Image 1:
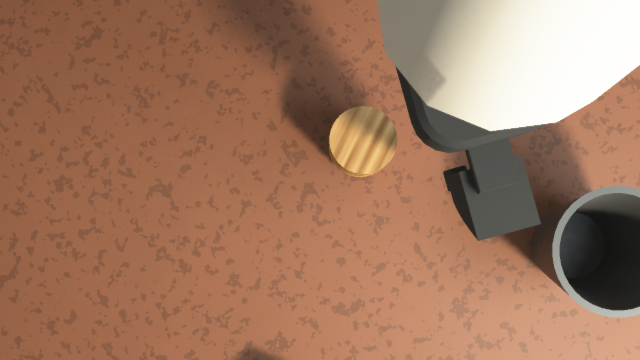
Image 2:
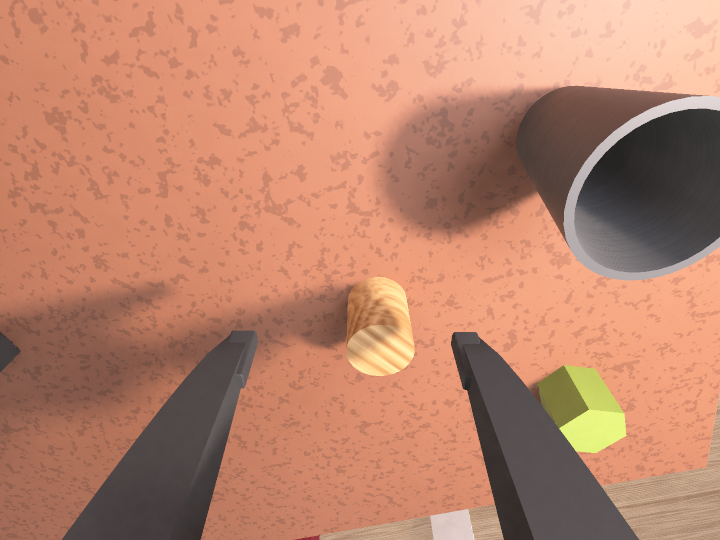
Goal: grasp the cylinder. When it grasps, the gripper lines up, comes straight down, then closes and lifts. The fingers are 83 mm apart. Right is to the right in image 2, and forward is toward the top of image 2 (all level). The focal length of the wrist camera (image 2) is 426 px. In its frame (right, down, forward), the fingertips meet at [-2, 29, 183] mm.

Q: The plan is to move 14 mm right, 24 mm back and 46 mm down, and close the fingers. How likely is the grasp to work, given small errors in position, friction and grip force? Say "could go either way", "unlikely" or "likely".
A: could go either way
